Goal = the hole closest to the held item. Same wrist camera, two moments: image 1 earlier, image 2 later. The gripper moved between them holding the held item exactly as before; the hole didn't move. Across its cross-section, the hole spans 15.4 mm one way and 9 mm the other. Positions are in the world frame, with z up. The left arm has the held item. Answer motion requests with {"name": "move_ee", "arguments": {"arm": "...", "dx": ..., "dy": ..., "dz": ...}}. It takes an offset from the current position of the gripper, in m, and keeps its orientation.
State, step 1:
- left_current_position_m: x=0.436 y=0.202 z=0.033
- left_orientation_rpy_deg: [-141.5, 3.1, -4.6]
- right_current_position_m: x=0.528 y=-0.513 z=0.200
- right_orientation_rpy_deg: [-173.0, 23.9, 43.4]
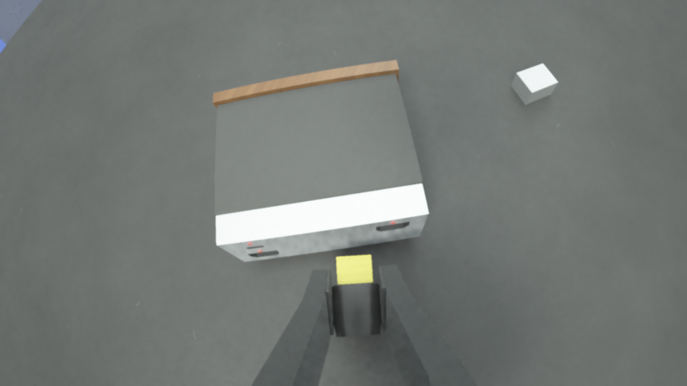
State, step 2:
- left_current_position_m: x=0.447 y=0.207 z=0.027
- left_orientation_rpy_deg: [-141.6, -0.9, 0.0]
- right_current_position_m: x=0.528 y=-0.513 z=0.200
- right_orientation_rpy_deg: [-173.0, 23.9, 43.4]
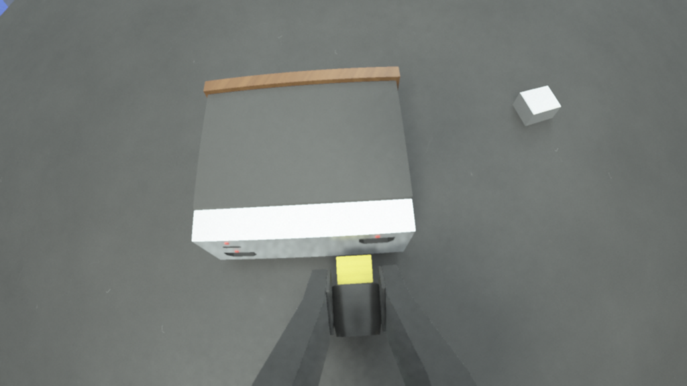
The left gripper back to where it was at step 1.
{"name": "move_ee", "arguments": {"arm": "left", "dx": -0.011, "dy": -0.005, "dz": 0.006}}
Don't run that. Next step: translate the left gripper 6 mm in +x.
{"name": "move_ee", "arguments": {"arm": "left", "dx": 0.006, "dy": 0.000, "dz": 0.000}}
